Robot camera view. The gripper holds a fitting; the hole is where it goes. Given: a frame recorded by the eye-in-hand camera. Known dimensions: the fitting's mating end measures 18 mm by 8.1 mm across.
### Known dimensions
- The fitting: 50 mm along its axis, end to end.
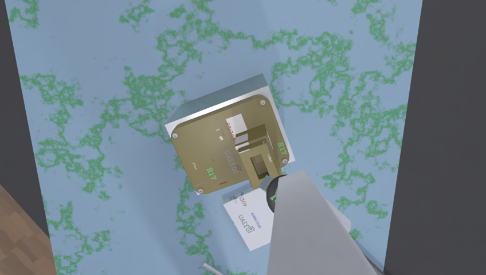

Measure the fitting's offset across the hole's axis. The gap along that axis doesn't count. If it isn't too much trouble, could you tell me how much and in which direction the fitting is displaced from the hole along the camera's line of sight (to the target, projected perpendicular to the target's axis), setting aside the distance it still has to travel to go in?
6.5 mm toward the camera
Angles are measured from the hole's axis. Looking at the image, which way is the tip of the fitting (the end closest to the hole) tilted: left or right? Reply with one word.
left
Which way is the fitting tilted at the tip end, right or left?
Left
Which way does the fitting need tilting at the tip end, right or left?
Right
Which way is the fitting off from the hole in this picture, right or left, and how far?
Right, 5.3 mm
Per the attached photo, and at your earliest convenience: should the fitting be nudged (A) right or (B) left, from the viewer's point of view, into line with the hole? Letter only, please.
B
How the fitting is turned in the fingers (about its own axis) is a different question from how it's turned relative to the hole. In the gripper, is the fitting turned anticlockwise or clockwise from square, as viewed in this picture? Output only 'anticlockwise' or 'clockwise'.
anticlockwise
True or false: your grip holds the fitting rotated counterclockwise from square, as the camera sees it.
True
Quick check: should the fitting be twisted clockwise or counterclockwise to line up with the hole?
clockwise
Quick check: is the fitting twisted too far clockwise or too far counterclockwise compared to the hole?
counterclockwise
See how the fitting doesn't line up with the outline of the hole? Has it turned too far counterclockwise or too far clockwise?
counterclockwise
